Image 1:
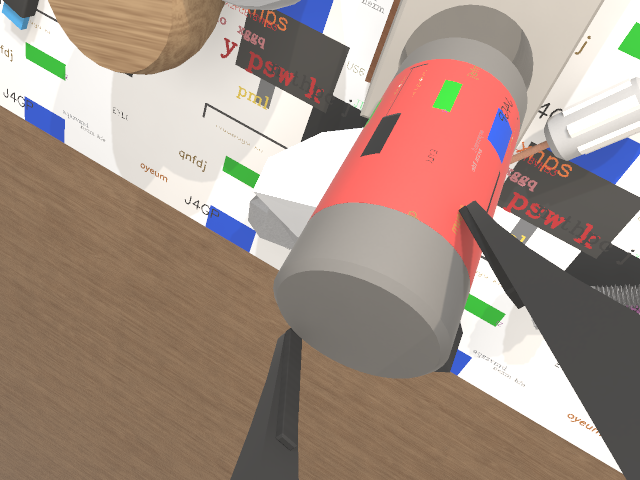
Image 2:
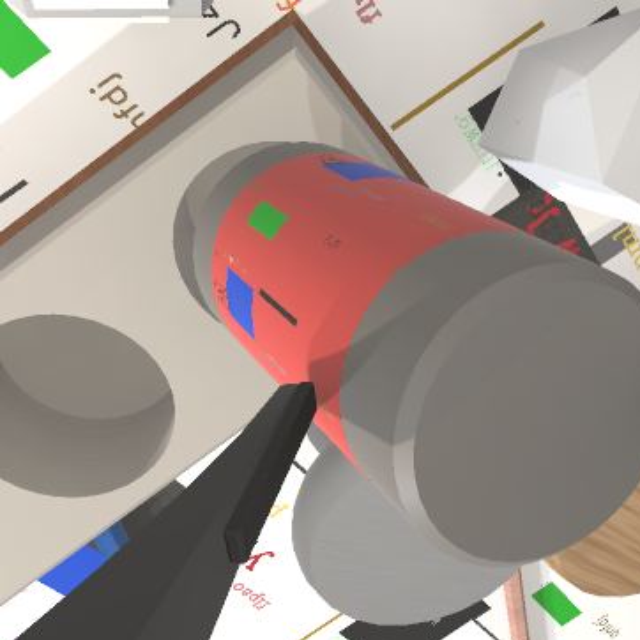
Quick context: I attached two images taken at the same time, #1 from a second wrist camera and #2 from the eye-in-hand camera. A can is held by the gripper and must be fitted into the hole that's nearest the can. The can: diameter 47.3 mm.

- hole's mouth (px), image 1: (463, 73)
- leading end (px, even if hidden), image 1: (459, 96)
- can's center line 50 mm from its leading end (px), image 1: (417, 188)
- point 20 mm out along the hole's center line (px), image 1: (464, 94)
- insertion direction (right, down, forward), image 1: [0.19, -0.59, 0.79]
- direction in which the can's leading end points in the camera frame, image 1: [0.40, -0.71, 0.58]
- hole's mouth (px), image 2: (284, 247)
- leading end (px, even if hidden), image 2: (301, 249)
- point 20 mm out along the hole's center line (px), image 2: (286, 275)
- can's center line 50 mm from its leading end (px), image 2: (395, 316)
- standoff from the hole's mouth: 11 mm
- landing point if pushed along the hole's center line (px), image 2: (299, 234)
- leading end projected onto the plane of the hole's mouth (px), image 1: (458, 85)
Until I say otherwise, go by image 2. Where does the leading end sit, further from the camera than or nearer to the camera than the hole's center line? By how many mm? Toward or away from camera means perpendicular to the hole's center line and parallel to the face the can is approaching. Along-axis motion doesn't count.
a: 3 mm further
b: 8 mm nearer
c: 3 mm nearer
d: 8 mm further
c
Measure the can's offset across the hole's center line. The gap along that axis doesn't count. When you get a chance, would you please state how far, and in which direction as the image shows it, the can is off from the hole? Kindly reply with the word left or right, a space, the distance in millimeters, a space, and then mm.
right 4 mm
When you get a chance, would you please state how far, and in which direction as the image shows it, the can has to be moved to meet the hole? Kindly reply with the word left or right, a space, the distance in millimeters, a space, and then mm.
left 4 mm
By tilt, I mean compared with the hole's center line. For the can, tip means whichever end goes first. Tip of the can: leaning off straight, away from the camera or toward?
Away
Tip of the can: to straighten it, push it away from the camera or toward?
Toward
